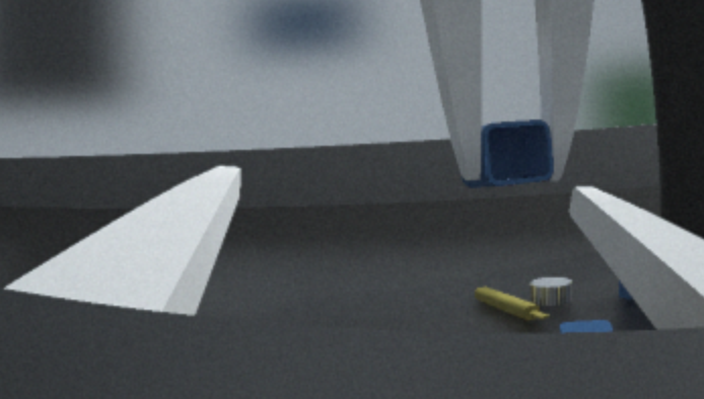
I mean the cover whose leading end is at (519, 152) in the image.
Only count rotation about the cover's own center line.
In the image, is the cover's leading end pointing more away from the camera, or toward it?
toward
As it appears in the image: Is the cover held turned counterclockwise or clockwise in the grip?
counterclockwise
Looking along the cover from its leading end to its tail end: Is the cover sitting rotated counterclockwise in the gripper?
yes
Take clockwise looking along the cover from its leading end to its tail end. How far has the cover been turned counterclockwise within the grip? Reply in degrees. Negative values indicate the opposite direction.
7
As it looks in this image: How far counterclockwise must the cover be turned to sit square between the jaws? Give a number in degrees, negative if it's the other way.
-7
